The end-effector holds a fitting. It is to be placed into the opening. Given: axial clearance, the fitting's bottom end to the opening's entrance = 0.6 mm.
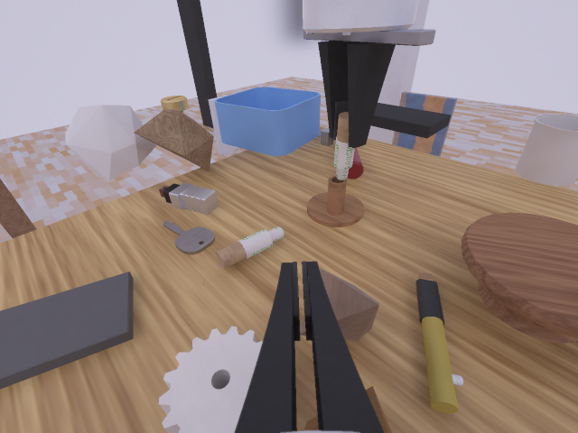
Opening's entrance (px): [337, 179]
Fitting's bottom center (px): [341, 177]
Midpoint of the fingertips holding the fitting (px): [347, 141]
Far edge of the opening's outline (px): [337, 176]
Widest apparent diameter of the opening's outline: 12 px
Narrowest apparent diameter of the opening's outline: 6 px
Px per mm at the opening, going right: 1.3
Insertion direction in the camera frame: [0.04, 0.81, 0.58]
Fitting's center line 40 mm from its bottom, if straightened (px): [345, 128]
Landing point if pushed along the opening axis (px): [341, 178]

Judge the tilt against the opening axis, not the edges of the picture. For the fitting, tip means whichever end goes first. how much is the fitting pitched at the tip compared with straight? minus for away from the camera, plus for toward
-7°

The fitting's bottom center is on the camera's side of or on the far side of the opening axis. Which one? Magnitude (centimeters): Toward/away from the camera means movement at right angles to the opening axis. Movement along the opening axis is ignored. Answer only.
Far side, 0.3 cm

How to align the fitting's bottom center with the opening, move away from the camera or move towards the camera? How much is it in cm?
Towards, 0.3 cm

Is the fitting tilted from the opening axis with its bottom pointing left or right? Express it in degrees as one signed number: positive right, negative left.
-1

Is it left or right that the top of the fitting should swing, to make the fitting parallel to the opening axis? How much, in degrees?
Left, 1°
